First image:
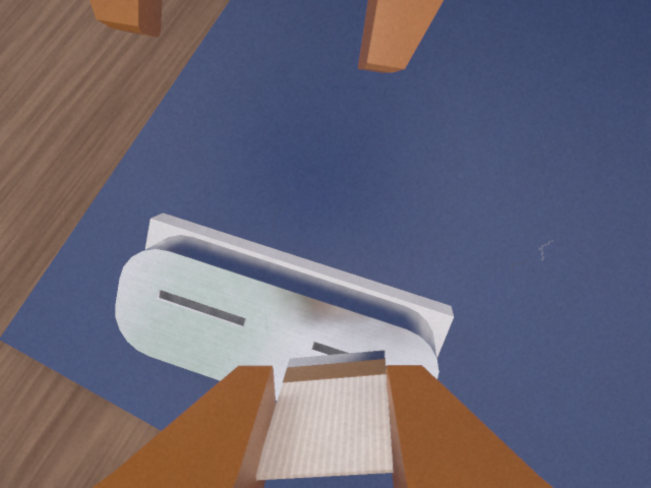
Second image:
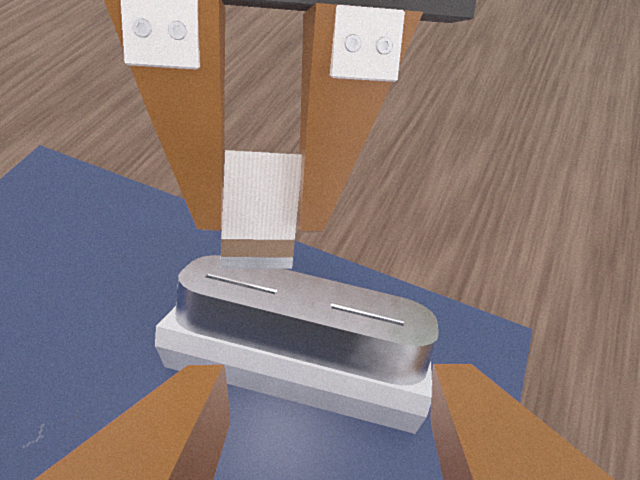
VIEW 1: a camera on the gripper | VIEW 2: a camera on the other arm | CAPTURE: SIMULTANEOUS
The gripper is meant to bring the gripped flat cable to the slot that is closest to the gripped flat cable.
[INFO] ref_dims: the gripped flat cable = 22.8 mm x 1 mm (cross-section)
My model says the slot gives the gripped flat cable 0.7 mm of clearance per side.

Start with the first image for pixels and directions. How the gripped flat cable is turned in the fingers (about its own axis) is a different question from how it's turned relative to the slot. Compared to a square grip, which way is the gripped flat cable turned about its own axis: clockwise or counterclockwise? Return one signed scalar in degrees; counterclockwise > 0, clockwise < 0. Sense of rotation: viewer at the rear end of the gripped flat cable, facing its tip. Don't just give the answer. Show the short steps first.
Across its tip, its midline runs from (289, 360) to (384, 351)
Square in the fingers, that would run from (289, 355) to (385, 357)
So it's rolled about 7° counterclockwise
Answer: 7

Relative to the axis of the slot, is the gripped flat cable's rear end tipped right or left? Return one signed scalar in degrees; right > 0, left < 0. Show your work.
Tip at (336, 356)
30 mm back along its center line: (326, 443)
If it were straight, that would be at (314, 440)
The difference has a component of 12.1 px right
At about 5.67 px/mm, that's 12.1 / 5.67 = 2.1 mm
Its rear end leans asin(2.1 / 30) = 4° that way, so its tip points left
Answer: 4

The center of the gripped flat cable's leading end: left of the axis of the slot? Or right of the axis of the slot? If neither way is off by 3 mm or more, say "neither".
Left

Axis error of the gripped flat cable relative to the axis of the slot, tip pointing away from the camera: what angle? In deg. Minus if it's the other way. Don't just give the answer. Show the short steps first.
If it were straight, the gripped flat cable would be seen about 30° from end-on
It's seen about 31° from end-on
Its rear end leans 31 - 30 = 1° away from the camera, so its tip points toward the camera
Answer: -1

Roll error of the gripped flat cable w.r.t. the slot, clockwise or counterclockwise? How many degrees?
Counterclockwise, 24°

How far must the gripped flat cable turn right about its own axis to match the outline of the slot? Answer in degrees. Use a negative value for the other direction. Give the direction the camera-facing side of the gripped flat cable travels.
24

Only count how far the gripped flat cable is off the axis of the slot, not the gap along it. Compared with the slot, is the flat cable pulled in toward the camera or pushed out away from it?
Pulled in
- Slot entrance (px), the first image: (357, 361)
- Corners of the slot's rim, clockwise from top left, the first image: (314, 342), (404, 372), (401, 379), (312, 350)
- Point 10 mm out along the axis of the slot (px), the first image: (354, 382)
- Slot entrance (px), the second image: (240, 283)
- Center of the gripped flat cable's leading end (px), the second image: (256, 268)
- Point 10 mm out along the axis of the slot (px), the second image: (244, 257)
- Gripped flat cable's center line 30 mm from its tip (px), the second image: (262, 176)
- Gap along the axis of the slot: 9.5 mm
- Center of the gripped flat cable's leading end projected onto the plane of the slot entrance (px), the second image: (252, 294)
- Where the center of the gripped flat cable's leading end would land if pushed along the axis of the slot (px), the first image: (341, 337)
